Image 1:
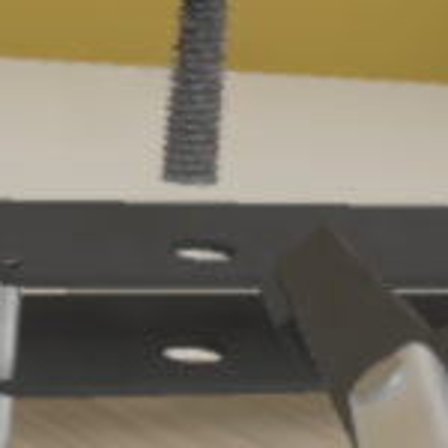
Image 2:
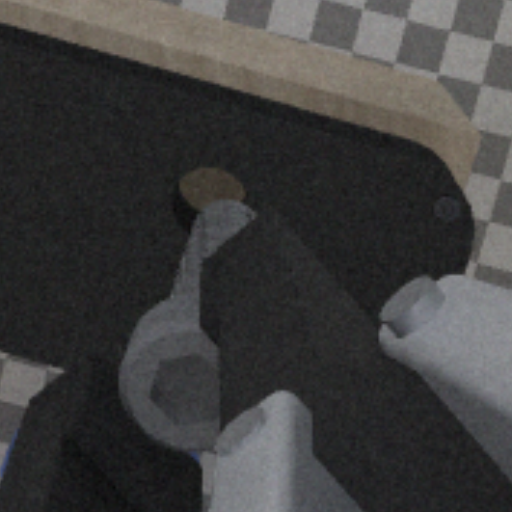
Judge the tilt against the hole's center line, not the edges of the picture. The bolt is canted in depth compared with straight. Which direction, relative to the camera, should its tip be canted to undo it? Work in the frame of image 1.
Away from the camera

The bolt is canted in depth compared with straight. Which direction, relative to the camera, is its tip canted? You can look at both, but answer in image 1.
Toward the camera

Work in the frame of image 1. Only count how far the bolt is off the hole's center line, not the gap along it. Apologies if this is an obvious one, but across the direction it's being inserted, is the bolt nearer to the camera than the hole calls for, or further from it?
nearer

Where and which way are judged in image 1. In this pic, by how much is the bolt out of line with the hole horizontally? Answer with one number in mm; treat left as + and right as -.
+3.2 mm

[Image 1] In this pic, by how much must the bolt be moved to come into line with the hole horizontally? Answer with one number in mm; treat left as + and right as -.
-3.2 mm

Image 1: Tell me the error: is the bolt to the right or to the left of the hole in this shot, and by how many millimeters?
To the left, 3.2 millimeters
